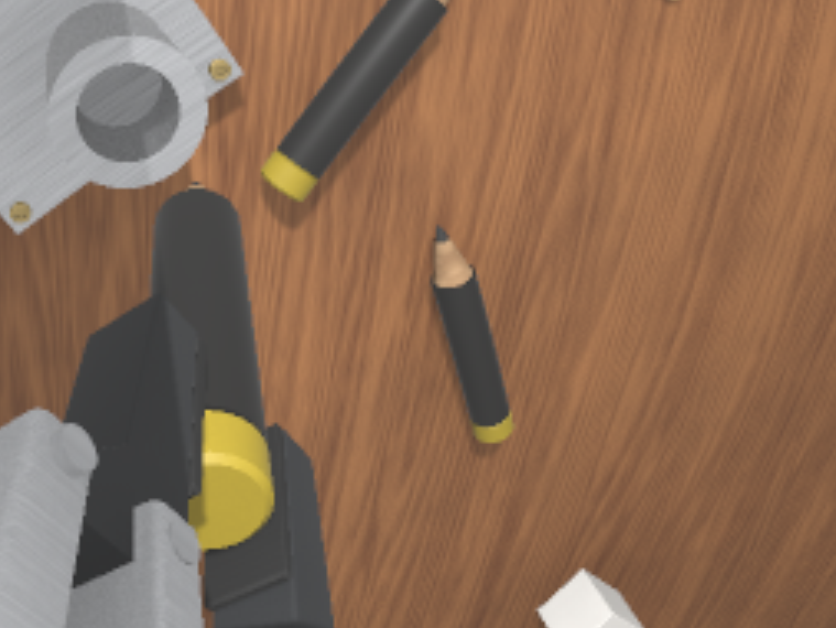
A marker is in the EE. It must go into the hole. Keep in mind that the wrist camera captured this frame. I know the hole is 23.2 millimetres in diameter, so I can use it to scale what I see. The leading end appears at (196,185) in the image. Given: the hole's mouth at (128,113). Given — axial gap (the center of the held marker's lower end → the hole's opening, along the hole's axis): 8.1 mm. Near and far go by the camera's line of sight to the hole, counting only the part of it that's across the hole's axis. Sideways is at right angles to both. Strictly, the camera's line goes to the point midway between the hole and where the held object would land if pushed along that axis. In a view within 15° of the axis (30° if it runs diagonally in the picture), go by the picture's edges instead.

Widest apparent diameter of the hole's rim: 105 px
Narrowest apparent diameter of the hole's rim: 98 px
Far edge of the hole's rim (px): (149,157)
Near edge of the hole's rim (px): (106,68)
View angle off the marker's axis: 23°
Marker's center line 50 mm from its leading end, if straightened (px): (244,279)
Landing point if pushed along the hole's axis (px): (190,174)

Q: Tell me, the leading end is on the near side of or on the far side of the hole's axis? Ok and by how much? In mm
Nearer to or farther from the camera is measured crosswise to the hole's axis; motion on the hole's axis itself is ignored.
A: Far side, 19 mm
